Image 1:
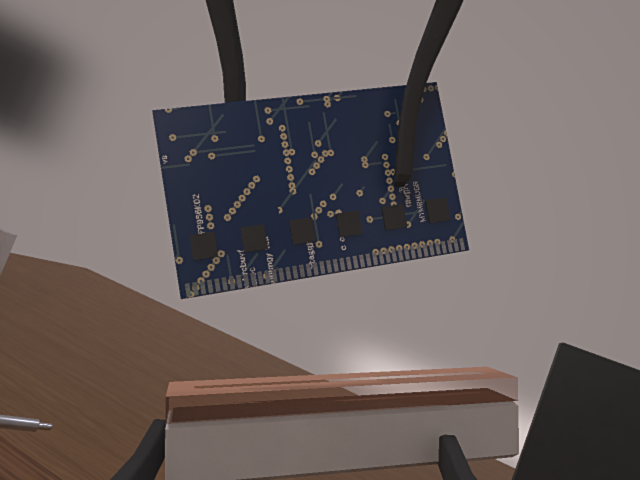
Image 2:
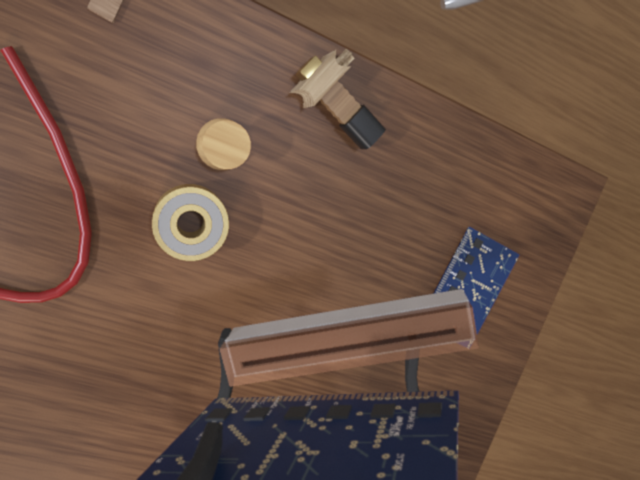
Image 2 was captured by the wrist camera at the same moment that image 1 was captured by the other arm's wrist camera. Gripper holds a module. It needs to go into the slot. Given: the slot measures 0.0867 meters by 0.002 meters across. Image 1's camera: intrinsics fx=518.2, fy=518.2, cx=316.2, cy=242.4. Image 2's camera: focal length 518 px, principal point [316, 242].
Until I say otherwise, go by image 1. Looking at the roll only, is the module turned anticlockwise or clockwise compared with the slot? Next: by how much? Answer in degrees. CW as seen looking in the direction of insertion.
clockwise, 2°
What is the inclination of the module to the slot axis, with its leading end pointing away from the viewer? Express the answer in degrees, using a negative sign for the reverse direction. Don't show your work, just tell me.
-1
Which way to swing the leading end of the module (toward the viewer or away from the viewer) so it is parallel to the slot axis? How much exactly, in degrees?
away, 1°
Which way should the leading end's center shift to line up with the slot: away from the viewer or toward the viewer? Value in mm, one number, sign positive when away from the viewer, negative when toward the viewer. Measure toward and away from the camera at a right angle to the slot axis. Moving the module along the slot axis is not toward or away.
4
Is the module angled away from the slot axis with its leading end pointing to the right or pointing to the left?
right
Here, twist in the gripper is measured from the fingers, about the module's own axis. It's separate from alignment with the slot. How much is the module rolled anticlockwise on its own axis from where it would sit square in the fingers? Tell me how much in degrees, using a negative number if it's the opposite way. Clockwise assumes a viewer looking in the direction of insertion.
14
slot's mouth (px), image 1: [346, 379]
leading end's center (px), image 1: [332, 273]
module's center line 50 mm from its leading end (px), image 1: [303, 107]
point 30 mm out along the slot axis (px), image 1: [346, 277]
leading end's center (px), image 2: [328, 396]
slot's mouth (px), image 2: [345, 348]
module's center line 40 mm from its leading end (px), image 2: [291, 465]
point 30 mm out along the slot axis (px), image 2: [341, 385]
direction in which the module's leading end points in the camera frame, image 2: [0.27, -0.18, 0.95]
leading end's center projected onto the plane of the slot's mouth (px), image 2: [334, 356]
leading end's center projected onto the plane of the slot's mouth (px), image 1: [332, 382]
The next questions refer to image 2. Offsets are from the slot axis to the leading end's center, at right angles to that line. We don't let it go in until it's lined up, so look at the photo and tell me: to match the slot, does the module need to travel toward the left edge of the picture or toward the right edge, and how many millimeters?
Toward the right edge, 4 mm
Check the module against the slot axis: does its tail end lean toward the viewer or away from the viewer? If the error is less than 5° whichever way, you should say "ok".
ok
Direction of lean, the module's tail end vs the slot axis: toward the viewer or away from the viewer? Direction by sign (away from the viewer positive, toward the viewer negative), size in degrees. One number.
-1
